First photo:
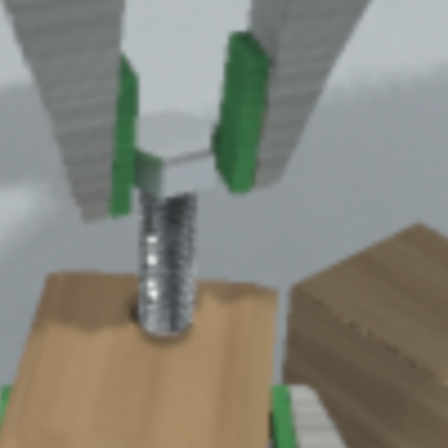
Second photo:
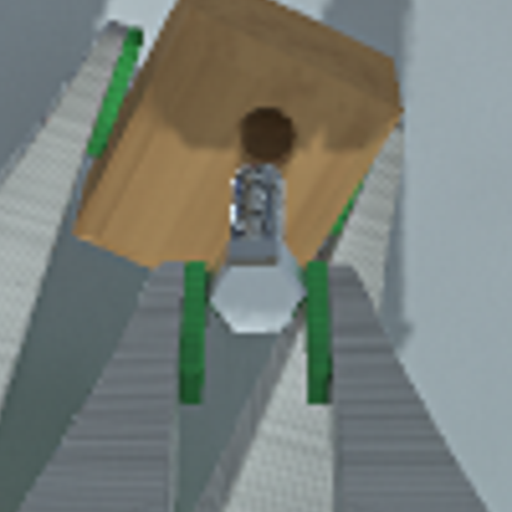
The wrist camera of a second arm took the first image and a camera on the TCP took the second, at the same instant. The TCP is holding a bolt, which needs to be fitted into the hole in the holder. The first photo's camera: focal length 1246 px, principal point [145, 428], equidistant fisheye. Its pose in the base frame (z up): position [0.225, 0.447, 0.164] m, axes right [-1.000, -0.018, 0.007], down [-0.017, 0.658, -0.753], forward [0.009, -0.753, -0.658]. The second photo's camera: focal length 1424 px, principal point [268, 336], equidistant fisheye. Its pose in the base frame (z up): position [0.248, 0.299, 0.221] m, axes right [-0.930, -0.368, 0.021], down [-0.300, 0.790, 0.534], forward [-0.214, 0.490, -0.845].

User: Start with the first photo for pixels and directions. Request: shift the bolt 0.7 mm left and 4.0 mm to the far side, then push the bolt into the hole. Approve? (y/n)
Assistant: No. Tilt the bolt's tail end 2° to the far side, pivoting on its leading end. Then make that move, and slide it straight in.
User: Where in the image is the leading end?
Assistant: [166, 319]
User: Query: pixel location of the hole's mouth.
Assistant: [159, 308]
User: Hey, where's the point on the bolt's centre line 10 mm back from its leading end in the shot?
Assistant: [167, 229]
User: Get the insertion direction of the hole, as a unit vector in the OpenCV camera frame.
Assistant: [0.00, 0.73, 0.68]
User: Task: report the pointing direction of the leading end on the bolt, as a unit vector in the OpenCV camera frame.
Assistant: [0.00, 0.70, 0.71]
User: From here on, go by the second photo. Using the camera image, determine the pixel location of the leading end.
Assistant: [258, 183]
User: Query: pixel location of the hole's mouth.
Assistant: [267, 137]
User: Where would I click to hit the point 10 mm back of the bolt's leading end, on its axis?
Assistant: [257, 238]
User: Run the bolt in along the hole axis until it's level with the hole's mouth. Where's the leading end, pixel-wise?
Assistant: [258, 174]
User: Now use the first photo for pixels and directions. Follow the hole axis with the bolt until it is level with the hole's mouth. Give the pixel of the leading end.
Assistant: [166, 335]
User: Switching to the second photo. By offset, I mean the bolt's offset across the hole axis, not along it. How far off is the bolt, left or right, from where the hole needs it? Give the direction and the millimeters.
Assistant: 0.9 mm left
